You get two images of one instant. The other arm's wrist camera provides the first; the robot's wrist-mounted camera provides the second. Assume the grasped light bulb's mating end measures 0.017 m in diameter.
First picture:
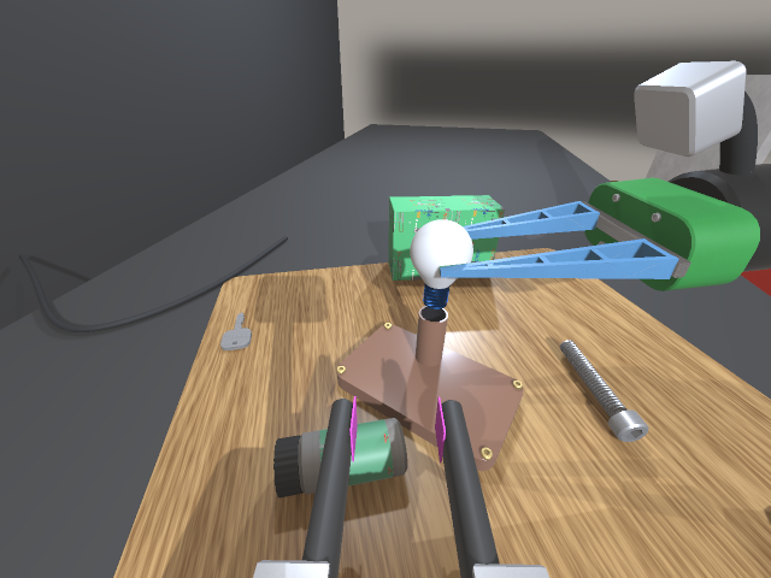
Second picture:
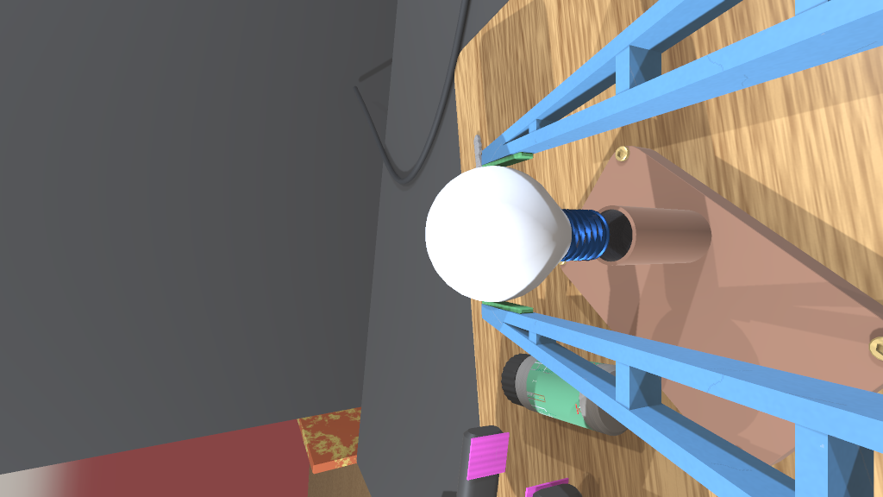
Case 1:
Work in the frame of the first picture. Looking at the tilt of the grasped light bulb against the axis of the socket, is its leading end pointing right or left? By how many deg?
0°
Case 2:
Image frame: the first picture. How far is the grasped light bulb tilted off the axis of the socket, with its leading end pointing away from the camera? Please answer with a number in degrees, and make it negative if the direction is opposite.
0
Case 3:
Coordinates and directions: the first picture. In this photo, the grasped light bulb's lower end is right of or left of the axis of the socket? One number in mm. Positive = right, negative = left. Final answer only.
0
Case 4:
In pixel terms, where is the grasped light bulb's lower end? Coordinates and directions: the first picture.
(435, 302)
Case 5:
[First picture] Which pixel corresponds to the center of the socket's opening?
(433, 313)
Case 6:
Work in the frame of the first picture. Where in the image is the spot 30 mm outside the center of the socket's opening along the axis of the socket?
(437, 277)
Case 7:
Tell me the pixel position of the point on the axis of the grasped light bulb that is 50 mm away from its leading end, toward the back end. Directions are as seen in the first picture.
(443, 235)
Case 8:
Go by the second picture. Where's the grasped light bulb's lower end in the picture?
(590, 235)
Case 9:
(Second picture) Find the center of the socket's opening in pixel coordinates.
(610, 235)
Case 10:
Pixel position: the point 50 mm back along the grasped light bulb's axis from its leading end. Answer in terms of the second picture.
(460, 233)
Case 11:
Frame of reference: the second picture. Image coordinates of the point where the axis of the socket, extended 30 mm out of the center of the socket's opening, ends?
(542, 234)
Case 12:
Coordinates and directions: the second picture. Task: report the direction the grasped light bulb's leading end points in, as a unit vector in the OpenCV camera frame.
[0.87, 0.00, 0.49]
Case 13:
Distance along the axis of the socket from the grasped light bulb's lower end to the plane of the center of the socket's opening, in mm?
10 mm
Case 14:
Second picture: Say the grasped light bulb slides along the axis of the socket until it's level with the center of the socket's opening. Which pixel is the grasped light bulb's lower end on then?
(610, 235)
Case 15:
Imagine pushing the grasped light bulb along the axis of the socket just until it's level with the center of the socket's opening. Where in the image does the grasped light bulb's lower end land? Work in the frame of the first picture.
(433, 313)
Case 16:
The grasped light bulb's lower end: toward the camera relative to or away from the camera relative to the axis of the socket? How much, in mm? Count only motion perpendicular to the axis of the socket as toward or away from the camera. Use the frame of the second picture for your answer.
0 mm
